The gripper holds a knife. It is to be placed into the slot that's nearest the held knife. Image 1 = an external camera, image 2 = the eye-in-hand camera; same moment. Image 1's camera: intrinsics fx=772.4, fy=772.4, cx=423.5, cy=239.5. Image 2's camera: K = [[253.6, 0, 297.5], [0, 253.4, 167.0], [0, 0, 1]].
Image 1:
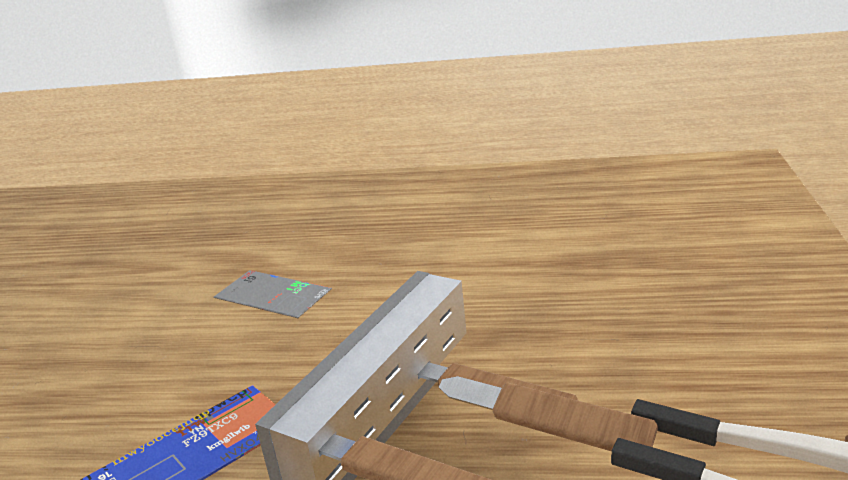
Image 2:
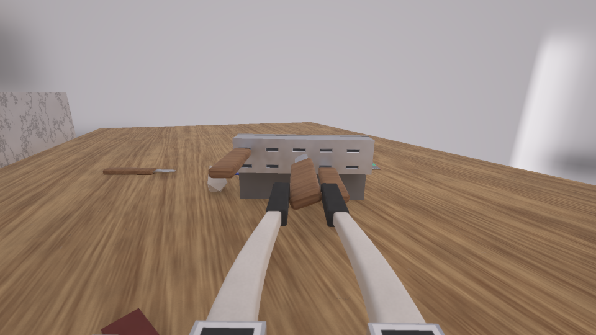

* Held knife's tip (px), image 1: [440, 383]
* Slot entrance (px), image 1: [393, 373]
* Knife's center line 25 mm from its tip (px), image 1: [481, 394]
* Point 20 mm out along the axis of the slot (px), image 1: [423, 381]
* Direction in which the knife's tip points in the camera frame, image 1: [-0.87, -0.15, 0.47]
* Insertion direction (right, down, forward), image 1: [-0.86, -0.15, 0.49]
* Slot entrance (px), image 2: [299, 150]
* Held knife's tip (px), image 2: [301, 155]
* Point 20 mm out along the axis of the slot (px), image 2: [299, 153]
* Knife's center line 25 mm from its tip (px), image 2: [301, 161]
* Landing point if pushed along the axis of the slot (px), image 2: [300, 149]
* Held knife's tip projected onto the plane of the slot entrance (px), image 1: [394, 370]
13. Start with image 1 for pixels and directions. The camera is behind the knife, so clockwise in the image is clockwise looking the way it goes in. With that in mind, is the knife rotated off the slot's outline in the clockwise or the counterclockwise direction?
It's rotated off in the counterclockwise direction.
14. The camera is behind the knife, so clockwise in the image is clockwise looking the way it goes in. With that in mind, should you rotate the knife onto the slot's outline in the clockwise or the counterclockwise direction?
Rotate it in the clockwise direction.
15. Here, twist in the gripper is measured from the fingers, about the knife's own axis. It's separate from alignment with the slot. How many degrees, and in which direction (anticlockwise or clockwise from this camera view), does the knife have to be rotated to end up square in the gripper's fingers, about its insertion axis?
21°, clockwise
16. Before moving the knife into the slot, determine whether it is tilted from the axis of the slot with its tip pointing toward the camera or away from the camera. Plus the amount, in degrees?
1° toward
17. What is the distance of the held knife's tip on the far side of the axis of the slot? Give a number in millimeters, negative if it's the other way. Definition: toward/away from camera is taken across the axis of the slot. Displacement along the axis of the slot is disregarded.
1.1
